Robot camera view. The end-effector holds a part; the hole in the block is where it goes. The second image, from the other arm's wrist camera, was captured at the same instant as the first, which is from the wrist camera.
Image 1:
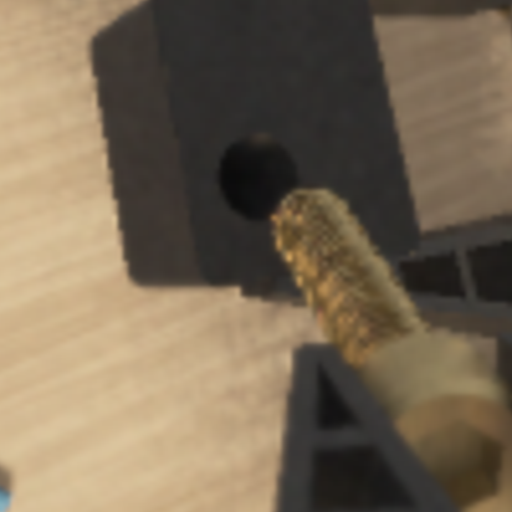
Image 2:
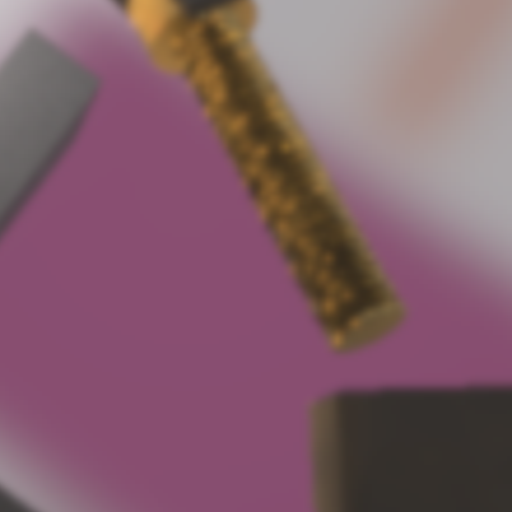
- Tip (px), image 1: (311, 222)
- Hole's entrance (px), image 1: (258, 178)
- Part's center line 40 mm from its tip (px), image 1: (440, 442)
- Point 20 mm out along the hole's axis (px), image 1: (341, 161)
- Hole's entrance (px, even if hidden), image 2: (429, 397)
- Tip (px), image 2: (370, 332)
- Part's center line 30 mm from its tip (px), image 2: (230, 80)
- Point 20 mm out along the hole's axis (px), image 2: (413, 182)
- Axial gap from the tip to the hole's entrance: 5.8 mm
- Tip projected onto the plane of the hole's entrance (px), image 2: (374, 397)
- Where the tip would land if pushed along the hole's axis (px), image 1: (288, 225)
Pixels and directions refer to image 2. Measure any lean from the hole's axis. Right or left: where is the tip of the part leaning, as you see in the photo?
right
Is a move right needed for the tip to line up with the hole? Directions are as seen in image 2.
Yes
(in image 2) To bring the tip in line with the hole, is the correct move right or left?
Right
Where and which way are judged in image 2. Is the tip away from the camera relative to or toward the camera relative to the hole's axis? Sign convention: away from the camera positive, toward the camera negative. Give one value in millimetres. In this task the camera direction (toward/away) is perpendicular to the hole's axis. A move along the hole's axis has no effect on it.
-3.2
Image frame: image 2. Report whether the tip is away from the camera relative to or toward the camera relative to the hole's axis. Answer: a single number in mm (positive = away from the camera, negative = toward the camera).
-3.2
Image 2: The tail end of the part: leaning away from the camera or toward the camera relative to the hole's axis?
Away
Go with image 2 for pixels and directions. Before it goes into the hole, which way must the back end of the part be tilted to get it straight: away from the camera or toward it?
The back end must be tilted 11° toward the camera.
